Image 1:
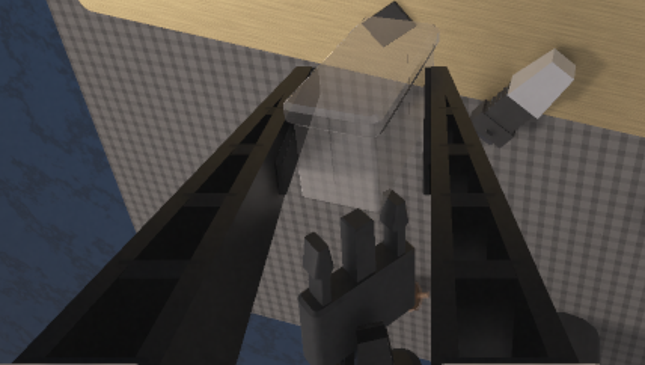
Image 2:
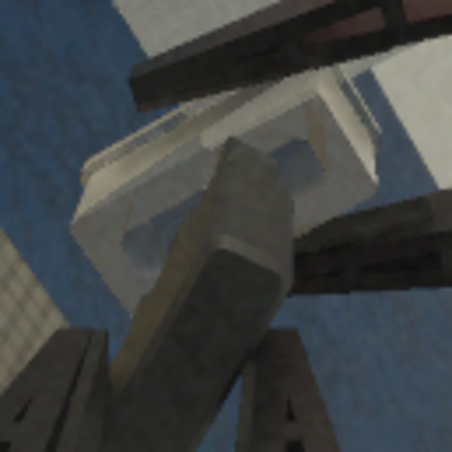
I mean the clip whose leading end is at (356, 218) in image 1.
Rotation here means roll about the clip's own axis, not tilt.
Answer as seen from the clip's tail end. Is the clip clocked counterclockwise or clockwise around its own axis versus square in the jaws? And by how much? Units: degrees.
29° clockwise
